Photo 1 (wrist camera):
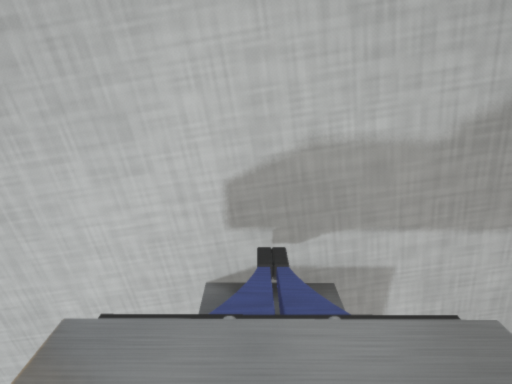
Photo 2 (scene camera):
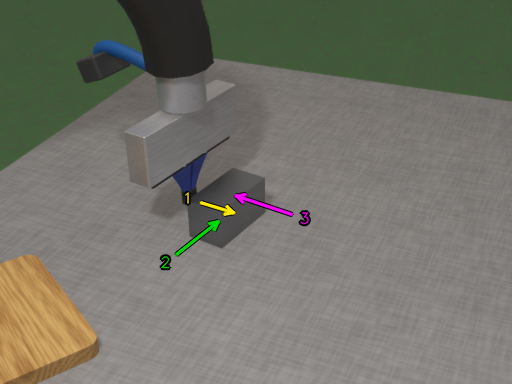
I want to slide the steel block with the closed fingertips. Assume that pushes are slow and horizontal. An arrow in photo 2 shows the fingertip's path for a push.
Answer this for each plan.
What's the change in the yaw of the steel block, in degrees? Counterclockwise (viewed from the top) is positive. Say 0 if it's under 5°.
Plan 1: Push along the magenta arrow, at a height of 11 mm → 41
